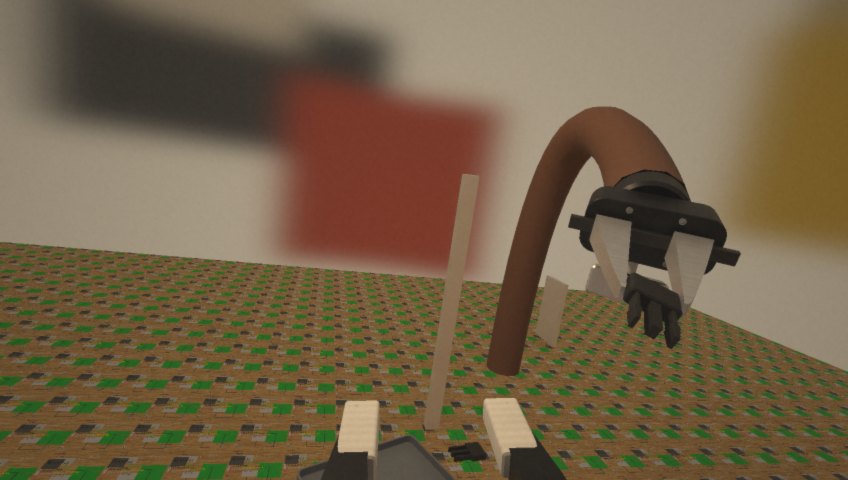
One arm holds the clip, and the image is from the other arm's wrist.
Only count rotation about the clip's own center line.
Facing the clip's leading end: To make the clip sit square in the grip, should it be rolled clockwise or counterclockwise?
Counterclockwise
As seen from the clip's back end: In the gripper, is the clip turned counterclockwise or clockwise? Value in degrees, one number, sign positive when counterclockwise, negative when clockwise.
14
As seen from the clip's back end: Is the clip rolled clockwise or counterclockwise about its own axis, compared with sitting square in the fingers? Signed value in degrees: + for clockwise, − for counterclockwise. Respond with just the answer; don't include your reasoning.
-14
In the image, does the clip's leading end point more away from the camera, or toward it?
Toward
